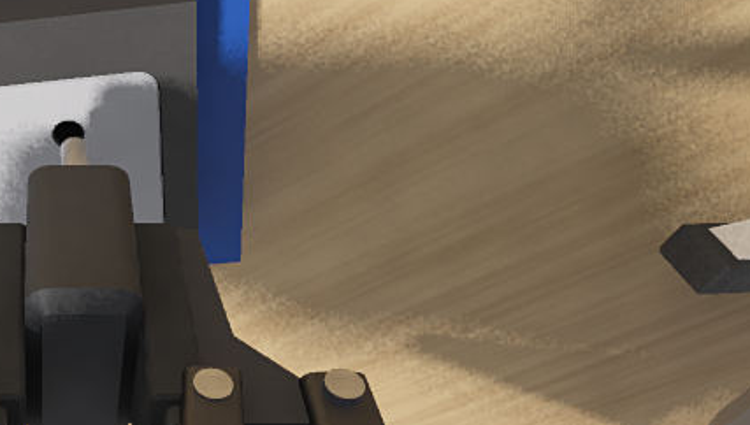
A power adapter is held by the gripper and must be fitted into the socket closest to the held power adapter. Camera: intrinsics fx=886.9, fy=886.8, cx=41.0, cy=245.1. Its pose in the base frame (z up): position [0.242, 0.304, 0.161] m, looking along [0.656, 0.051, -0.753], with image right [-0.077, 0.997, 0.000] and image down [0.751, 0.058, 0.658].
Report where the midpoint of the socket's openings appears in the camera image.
(73, 176)
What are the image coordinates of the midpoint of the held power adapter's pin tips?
(72, 191)
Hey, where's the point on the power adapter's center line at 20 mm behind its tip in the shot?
(75, 275)
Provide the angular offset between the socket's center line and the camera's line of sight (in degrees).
37
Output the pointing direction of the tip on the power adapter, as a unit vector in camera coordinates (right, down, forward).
[0.00, -0.69, 0.72]
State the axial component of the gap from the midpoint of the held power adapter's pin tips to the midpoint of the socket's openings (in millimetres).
12
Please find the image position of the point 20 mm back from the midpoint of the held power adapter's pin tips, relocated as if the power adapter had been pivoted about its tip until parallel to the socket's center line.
(76, 271)
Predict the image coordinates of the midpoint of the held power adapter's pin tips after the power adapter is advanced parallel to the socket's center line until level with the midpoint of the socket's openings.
(71, 150)
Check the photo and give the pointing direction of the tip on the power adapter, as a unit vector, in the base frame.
[-0.04, 0.00, -1.00]
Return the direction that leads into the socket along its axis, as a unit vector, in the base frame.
[0.00, 0.00, -1.00]
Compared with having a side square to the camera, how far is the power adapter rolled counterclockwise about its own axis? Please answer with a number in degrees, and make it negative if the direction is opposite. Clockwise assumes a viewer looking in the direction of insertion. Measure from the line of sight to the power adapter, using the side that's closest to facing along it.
-3
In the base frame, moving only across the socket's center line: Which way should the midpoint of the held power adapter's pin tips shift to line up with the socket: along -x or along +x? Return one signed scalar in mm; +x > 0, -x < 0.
6
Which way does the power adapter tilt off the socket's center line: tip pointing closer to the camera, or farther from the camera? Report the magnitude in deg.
2° closer
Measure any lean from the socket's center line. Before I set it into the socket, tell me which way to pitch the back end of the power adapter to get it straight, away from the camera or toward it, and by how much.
Toward the camera by 2°
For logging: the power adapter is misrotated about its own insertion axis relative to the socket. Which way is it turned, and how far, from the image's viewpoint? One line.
clockwise 7 degrees
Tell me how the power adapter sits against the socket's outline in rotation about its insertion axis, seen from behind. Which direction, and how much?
Clockwise, 7 degrees
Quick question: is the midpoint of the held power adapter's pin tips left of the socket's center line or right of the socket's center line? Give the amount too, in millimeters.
0 mm
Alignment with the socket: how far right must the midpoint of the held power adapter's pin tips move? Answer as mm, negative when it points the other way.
0
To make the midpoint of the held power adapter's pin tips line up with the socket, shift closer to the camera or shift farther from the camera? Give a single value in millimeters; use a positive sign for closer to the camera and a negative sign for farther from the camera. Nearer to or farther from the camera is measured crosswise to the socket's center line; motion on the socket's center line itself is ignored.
-6
